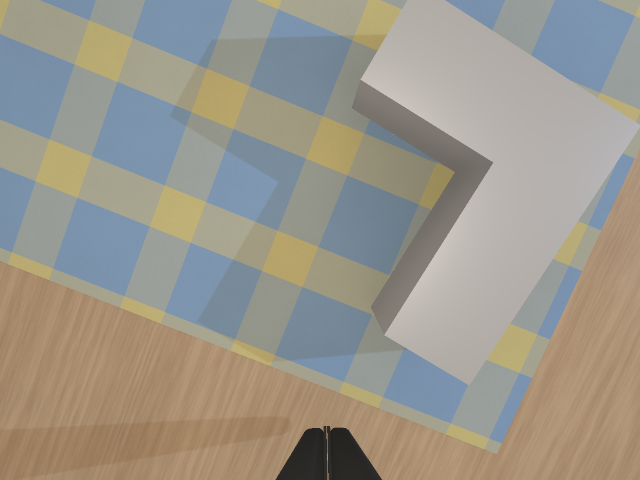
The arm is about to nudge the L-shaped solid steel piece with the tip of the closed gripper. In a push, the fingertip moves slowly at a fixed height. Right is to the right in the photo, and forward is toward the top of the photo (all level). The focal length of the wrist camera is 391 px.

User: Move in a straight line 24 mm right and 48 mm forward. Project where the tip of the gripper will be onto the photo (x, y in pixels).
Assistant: (407, 284)

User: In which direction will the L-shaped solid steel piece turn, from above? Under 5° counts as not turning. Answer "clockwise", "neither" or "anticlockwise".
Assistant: neither
